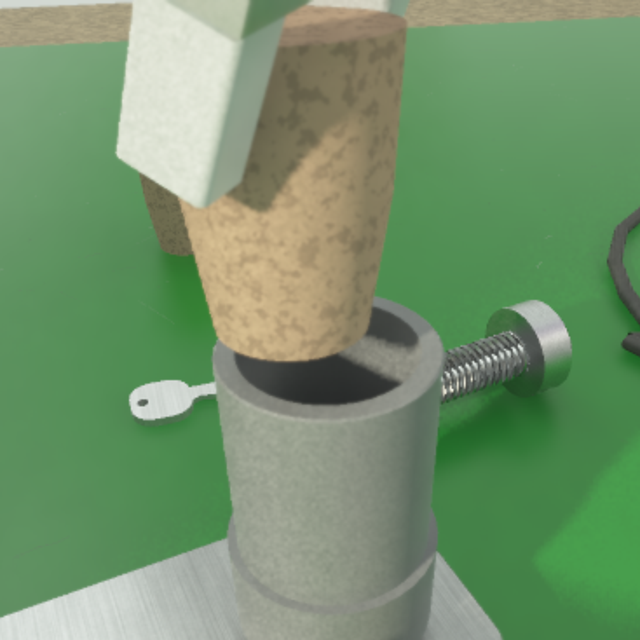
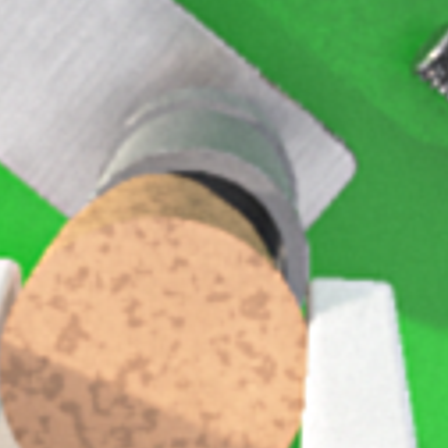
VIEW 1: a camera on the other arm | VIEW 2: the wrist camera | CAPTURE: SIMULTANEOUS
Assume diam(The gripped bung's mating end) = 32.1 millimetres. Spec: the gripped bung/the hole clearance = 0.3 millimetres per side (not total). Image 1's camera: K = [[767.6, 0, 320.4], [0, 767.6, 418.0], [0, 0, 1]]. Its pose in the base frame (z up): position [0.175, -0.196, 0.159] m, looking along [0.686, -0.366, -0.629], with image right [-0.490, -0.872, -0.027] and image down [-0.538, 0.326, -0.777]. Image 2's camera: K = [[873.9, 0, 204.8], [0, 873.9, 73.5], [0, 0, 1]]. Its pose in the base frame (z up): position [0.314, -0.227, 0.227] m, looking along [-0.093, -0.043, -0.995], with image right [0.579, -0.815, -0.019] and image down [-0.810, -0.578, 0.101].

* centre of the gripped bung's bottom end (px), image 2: (159, 253)
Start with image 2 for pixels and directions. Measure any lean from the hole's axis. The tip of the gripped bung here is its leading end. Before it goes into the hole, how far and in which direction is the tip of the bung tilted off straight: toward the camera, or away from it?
1.6° away from the camera
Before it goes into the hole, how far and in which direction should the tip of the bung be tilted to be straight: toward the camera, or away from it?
1.6° toward the camera
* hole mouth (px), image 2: (189, 266)
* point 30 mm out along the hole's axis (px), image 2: (180, 337)
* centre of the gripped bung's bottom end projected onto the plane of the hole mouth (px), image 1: (293, 355)
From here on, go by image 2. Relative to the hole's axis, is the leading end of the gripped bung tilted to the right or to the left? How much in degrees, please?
left, 3.4 degrees
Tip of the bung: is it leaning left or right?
Left.
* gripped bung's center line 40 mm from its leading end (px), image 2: (156, 354)
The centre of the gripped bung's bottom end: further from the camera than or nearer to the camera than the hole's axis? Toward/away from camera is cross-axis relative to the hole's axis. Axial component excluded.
nearer
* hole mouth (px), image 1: (327, 348)
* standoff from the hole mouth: 6.9 mm
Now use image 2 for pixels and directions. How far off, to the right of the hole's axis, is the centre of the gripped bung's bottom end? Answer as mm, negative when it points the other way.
-5.1
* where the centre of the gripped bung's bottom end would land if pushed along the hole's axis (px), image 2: (162, 240)
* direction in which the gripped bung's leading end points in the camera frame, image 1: [0.02, 0.82, 0.58]
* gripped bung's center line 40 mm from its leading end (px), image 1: (280, 61)
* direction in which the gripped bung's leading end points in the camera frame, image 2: [-0.04, -0.08, 1.00]
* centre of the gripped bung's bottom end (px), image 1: (291, 321)
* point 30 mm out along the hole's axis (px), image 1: (323, 181)
